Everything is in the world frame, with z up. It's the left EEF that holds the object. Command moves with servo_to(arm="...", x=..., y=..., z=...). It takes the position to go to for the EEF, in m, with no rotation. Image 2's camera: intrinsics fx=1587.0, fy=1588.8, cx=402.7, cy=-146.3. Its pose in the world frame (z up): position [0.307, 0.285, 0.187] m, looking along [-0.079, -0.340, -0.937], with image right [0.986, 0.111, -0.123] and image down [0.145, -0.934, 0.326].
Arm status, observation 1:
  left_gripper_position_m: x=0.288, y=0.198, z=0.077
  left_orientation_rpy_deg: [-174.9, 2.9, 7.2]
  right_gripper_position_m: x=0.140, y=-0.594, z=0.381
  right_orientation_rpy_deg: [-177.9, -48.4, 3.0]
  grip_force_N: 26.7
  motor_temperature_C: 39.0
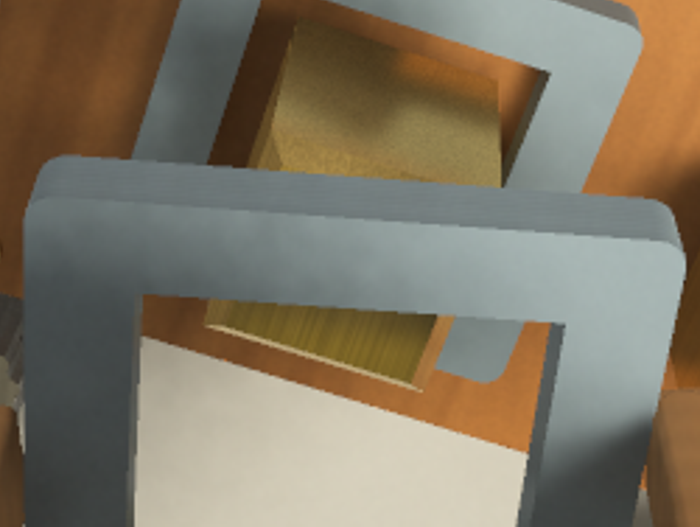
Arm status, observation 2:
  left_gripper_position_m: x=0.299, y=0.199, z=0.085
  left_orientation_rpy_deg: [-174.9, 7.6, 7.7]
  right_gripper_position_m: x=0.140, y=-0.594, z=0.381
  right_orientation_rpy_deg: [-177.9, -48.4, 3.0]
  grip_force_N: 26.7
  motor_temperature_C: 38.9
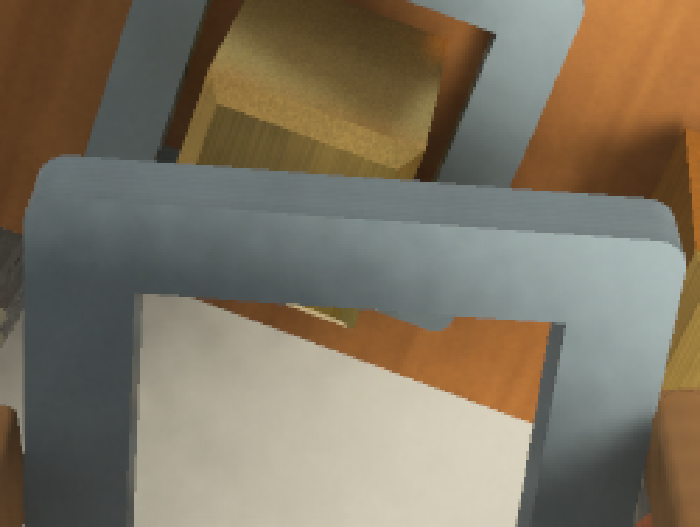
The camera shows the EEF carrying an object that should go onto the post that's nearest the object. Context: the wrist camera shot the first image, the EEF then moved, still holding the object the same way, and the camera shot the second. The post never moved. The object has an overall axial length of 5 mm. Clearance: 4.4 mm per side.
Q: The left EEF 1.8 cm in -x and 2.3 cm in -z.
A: servo_to(arm="left", x=0.281, y=0.199, z=0.062)
